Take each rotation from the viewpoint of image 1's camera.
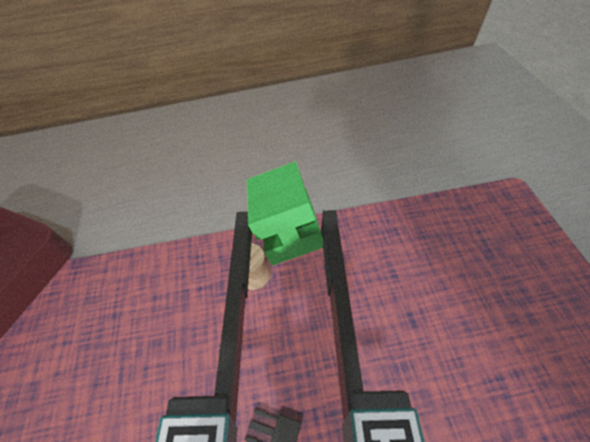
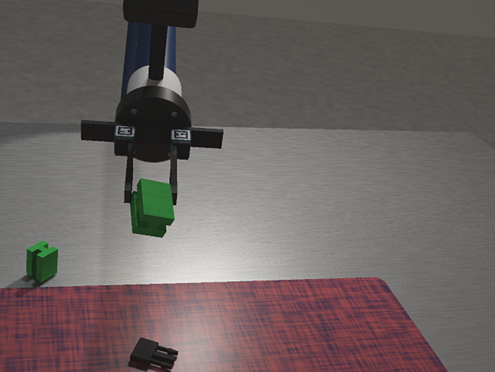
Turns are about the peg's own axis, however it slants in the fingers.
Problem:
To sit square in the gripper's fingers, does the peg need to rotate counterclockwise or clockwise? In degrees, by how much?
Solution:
19° clockwise
